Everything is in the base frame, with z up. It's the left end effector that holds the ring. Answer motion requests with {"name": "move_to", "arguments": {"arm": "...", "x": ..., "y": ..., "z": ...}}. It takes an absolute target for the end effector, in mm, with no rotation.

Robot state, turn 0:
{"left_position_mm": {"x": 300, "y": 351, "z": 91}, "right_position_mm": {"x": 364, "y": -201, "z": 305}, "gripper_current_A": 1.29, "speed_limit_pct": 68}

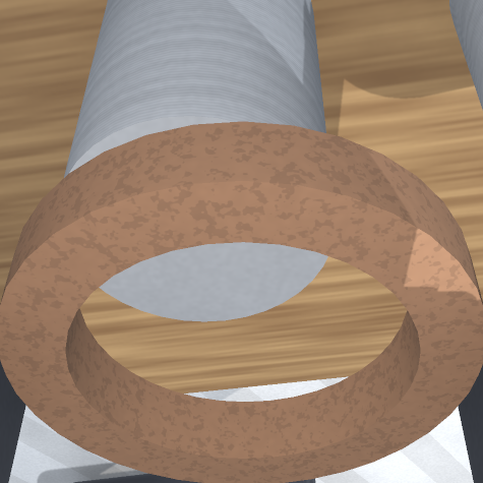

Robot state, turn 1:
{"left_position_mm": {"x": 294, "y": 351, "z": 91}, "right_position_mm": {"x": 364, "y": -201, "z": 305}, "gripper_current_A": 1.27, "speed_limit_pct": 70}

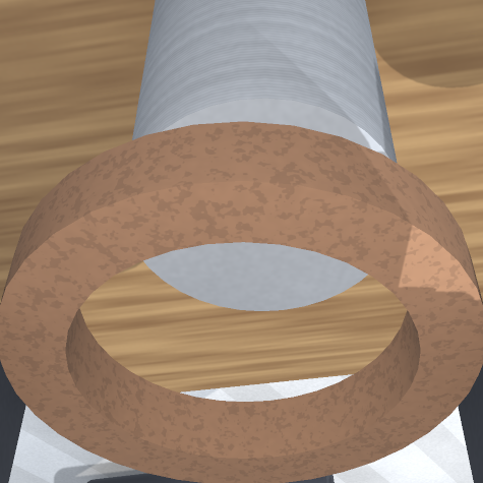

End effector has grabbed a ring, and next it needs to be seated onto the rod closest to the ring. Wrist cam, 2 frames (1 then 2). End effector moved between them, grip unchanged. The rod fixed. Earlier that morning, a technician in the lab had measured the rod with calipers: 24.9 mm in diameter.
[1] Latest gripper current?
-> 1.27 A
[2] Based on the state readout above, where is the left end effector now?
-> {"x": 294, "y": 351, "z": 91}
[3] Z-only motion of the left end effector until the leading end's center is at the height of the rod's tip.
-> {"name": "move_to", "arguments": {"arm": "left", "x": 294, "y": 351, "z": 80}}
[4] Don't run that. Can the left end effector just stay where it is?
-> {"name": "move_to", "arguments": {"arm": "left", "x": 294, "y": 351, "z": 91}}
